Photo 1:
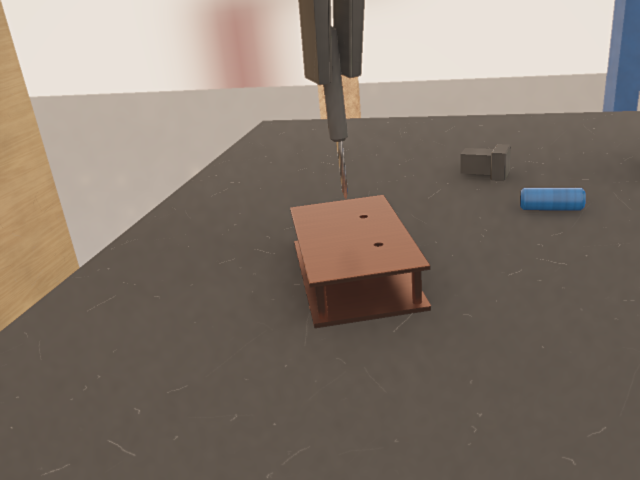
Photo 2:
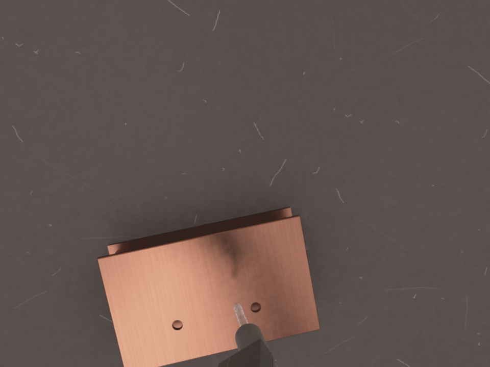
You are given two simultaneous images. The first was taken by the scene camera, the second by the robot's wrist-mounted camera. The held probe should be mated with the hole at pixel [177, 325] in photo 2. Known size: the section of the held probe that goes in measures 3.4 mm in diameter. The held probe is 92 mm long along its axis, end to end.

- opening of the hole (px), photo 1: (378, 244)
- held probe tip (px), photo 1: (345, 199)
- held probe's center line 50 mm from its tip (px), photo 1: (335, 109)
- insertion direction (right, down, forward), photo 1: [0.09, 0.90, 0.43]
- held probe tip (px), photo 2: (235, 303)
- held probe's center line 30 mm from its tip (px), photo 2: (246, 330)
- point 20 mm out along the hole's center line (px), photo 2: (174, 345)
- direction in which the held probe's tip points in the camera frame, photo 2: [-0.15, -0.08, 0.99]
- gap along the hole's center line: 15.8 mm
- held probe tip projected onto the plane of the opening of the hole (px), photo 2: (233, 290)
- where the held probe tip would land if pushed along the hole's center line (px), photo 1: (347, 225)
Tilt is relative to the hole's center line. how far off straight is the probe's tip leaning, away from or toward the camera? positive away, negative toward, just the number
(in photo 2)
+2°
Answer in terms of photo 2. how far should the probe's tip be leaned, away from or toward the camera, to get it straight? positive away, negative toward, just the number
-2°
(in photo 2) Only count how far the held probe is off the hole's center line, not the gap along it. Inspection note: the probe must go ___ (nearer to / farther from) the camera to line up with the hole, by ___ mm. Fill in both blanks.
Farther from, 16.2 mm
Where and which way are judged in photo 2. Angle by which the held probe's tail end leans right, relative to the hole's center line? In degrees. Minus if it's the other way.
3
